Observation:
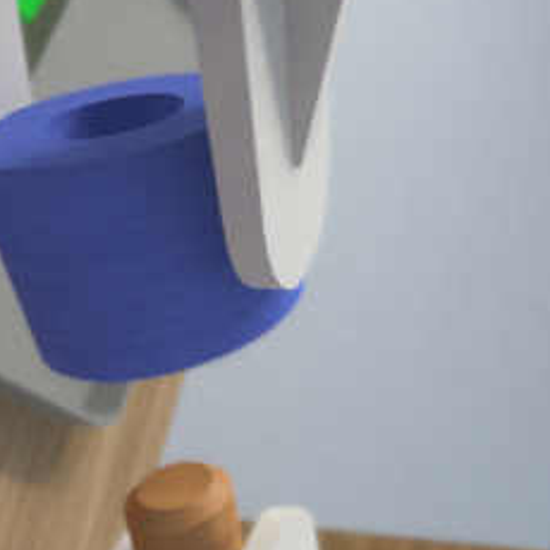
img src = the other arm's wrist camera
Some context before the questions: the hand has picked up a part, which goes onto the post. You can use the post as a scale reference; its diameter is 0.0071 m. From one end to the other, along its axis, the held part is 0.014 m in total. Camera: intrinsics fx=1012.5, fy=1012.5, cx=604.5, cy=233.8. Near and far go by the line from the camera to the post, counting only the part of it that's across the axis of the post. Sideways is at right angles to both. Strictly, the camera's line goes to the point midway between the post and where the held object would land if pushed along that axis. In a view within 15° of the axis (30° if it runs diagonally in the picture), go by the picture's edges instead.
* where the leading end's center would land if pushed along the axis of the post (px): (204, 438)
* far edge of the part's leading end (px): (165, 265)

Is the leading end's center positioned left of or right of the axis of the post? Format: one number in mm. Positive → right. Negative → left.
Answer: 2.5

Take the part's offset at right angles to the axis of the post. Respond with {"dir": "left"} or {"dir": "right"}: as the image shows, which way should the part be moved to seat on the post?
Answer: {"dir": "left"}
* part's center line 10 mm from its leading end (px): (134, 179)

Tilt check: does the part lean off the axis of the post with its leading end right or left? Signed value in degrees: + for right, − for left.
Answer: 5

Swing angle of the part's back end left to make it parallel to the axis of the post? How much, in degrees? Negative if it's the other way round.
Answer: -5
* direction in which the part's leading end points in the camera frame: [0.09, 0.89, 0.44]
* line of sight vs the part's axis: 65°
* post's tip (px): (175, 484)
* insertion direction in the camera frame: [-0.01, 0.89, 0.46]
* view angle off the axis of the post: 52°

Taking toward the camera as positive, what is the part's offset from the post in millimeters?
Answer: -4.4 mm

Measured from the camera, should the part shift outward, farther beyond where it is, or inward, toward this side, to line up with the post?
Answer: Inward

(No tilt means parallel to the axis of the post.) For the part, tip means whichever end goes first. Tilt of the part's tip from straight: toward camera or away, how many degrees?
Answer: Toward, 4°

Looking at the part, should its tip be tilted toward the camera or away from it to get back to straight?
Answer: away
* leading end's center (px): (177, 313)
